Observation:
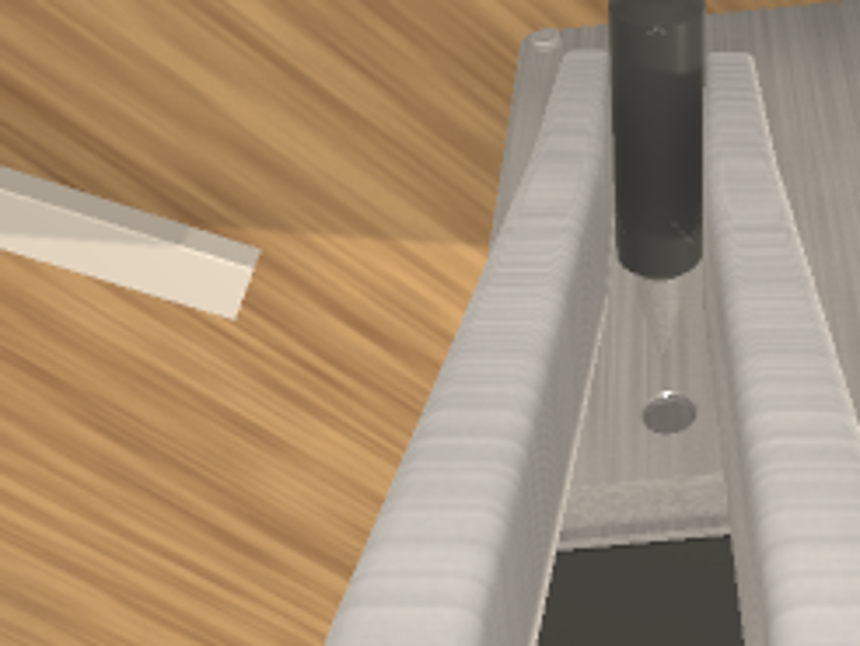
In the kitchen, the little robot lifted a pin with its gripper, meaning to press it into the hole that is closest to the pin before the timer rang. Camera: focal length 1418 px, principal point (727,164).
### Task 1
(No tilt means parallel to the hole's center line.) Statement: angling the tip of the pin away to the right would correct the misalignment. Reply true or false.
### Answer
true
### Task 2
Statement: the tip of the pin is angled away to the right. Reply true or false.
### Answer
false
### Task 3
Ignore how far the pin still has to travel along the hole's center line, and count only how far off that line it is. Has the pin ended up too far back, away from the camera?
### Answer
Yes
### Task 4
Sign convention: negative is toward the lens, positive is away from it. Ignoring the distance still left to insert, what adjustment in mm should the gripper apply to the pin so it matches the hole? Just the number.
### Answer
-1.2
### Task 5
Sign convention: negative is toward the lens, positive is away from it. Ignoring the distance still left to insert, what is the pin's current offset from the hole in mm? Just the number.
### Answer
1.2
